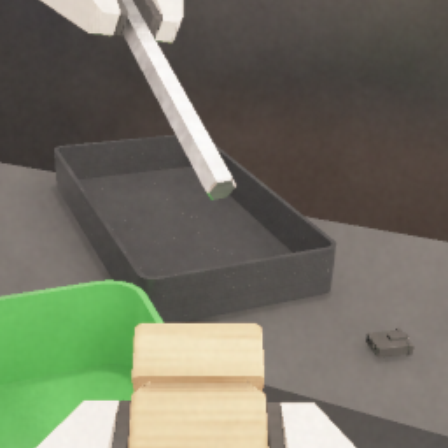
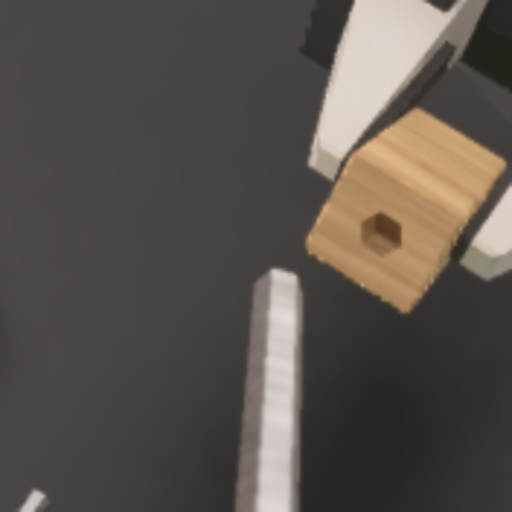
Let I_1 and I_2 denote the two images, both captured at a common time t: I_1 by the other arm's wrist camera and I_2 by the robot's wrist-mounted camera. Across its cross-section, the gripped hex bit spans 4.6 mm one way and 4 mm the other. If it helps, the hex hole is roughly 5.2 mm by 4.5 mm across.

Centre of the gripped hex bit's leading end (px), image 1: (222, 190)
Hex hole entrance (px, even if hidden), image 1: (198, 349)
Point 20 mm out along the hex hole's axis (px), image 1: (198, 213)
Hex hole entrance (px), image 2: (381, 234)
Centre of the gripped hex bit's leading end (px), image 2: (278, 288)
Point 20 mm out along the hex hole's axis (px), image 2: (321, 294)
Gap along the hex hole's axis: 24.0 mm
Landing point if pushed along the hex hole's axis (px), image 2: (356, 217)
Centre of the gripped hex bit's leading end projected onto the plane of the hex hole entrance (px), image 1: (226, 348)
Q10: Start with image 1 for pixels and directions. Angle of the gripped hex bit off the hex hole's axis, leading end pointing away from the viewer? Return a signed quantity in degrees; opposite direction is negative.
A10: -1
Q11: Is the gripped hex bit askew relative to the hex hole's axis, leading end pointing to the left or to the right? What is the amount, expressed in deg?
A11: Right, 22°
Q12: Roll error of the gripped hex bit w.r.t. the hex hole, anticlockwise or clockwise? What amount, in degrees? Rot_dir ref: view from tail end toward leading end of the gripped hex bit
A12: Anticlockwise, 9°
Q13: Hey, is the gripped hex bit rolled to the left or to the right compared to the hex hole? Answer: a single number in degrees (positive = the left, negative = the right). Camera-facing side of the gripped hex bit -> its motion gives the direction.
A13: -9
